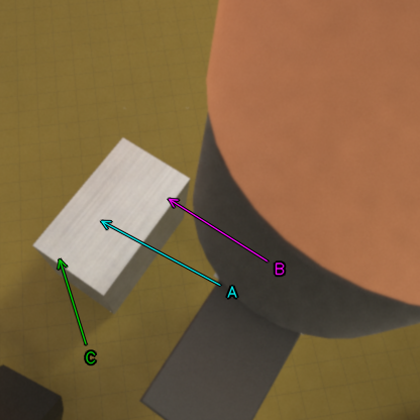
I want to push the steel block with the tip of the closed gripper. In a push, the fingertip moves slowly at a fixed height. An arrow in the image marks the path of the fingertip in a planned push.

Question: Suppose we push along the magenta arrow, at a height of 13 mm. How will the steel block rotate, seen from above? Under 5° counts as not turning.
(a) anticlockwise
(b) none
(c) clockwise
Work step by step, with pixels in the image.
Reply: The push goes from (267, 261) to (169, 199).
In the image, it goes mostly left.
The center of mass is at (118, 229). Projected to the push's height, it's at (120, 235).
The push's line passes above the center of mass.
Pushing left, above the center of mass, turns it counterclockwise.
Answer: a
